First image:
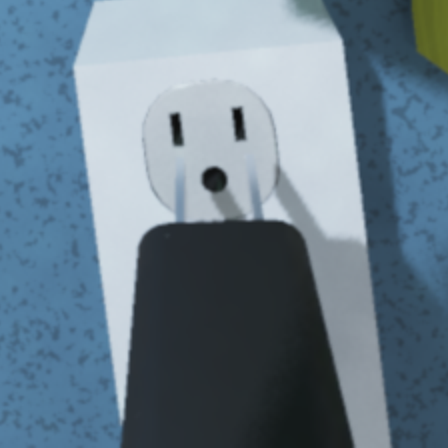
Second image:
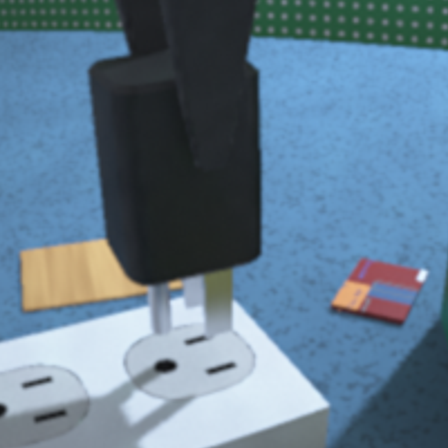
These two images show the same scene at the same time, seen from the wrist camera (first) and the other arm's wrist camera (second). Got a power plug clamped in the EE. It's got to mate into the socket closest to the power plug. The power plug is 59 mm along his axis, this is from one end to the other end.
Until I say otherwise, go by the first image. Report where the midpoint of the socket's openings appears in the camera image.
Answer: [210, 151]

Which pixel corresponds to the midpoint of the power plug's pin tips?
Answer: [217, 197]

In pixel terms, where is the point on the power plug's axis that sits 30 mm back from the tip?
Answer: [232, 400]

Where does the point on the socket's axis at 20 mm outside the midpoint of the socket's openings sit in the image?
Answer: [217, 246]

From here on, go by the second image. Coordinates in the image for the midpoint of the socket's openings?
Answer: [189, 359]

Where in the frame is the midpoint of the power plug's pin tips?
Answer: [186, 324]

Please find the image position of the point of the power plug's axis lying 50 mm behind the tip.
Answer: [173, 108]

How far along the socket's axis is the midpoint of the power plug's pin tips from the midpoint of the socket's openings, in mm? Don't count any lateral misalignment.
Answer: 10.3 mm

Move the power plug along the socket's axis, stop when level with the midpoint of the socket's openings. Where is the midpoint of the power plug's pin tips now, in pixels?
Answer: [188, 361]

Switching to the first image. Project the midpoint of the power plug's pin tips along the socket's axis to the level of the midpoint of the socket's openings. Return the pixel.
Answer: [214, 153]

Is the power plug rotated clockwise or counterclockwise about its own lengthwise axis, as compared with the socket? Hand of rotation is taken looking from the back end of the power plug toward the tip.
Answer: Clockwise

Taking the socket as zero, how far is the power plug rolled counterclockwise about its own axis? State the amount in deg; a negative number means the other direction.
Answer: -3

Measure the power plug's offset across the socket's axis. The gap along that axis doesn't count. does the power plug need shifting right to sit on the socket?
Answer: no

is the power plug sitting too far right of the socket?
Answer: yes
